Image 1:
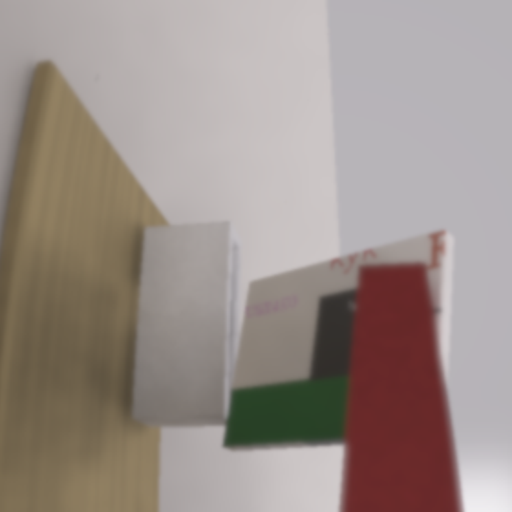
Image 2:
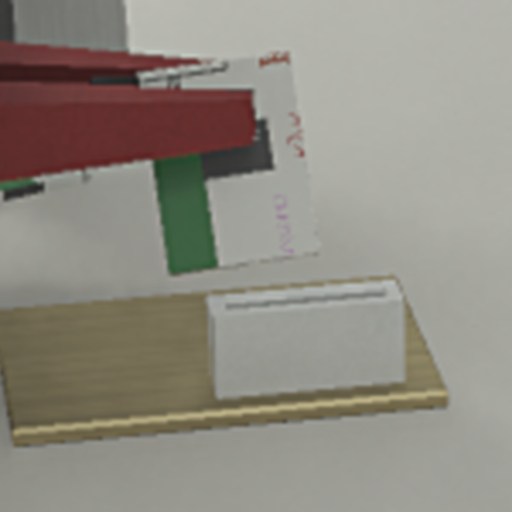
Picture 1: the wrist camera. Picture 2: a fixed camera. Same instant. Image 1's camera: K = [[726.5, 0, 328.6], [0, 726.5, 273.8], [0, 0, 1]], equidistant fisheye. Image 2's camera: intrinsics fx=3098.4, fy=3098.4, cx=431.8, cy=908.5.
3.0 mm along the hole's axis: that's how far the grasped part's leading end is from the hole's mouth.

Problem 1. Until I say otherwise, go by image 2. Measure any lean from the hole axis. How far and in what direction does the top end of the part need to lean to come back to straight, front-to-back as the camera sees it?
33° toward the camera

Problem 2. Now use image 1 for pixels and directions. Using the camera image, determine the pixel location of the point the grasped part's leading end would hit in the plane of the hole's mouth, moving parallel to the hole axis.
(218, 364)

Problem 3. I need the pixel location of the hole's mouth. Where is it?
(233, 322)

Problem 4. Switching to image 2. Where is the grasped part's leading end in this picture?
(244, 265)

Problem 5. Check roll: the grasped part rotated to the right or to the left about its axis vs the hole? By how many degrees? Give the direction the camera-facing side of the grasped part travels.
Left, 8°

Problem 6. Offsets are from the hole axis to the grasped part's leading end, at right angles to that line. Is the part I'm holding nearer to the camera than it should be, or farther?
It's farther than it should be.

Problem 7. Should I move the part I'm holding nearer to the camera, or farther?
I should move it nearer.

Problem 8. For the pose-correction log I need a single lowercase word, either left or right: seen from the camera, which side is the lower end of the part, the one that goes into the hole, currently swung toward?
right

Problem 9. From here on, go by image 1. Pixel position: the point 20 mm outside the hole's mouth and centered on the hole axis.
(366, 317)

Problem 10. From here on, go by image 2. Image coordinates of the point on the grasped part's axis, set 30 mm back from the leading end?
(216, 75)

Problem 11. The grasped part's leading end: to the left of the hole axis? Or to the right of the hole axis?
Left

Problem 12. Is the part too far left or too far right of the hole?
left

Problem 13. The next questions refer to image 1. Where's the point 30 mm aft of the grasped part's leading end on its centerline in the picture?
(430, 330)

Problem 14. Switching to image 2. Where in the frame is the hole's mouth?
(304, 297)

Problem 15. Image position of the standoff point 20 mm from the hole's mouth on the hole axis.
(299, 174)

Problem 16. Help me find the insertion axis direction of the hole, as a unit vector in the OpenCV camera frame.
[0.02, 0.83, 0.56]

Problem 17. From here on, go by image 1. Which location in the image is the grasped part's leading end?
(240, 363)

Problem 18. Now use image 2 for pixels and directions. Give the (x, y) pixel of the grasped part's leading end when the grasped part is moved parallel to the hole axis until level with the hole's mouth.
(245, 283)

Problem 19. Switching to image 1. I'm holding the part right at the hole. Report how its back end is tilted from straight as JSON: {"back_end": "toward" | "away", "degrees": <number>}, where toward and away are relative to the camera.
{"back_end": "toward", "degrees": 33}

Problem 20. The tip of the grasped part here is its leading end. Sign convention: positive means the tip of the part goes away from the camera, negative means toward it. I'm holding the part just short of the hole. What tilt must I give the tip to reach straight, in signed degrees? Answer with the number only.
-33
